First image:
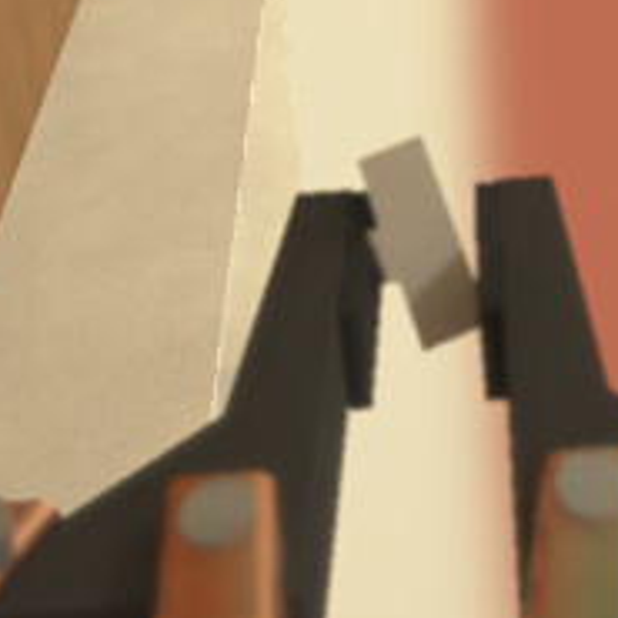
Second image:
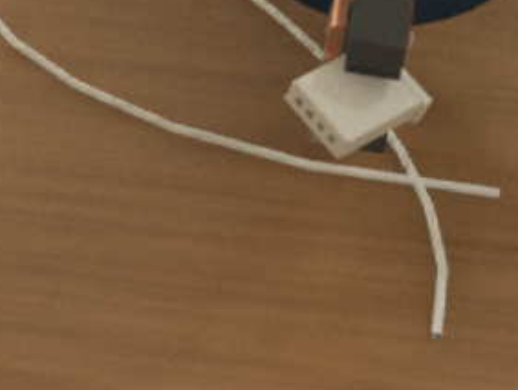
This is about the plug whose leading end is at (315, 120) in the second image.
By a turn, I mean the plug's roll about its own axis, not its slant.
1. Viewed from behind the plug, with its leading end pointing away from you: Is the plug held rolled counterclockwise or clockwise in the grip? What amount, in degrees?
counterclockwise, 18°
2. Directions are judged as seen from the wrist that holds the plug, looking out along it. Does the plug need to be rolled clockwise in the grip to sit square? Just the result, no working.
yes
